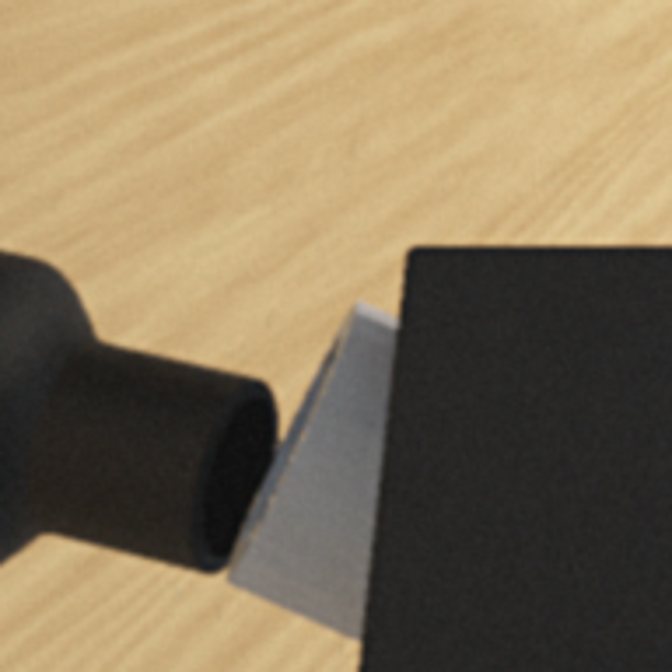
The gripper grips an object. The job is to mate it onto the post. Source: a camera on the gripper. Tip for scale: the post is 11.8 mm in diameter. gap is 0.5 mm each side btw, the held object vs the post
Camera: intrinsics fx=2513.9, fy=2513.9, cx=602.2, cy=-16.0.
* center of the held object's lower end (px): [291, 439]
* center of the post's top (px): [239, 477]
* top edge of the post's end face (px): [265, 379]
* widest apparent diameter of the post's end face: 204 px
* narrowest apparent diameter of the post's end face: 72 px
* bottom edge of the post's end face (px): [213, 576]
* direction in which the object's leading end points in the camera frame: [-0.90, -0.43, -0.09]
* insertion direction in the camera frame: [-0.95, -0.17, 0.27]
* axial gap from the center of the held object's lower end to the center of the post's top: 3.9 mm
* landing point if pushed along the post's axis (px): [229, 424]
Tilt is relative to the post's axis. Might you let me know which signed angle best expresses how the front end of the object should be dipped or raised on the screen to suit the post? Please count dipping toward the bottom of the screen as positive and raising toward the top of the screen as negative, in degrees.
+11°
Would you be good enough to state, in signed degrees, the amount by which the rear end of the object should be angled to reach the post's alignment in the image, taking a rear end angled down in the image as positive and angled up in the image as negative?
-11°
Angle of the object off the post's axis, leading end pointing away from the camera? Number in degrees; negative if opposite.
-24
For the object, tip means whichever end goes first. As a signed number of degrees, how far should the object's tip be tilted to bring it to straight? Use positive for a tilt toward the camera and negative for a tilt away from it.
-24°
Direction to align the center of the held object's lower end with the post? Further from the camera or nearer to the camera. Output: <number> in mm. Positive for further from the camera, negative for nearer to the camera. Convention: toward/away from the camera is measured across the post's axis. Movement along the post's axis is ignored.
3.6
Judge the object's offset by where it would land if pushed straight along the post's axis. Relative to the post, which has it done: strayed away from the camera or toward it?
toward
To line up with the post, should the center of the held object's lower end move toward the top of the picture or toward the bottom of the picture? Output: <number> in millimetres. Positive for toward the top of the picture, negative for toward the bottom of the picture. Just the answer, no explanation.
-2.8
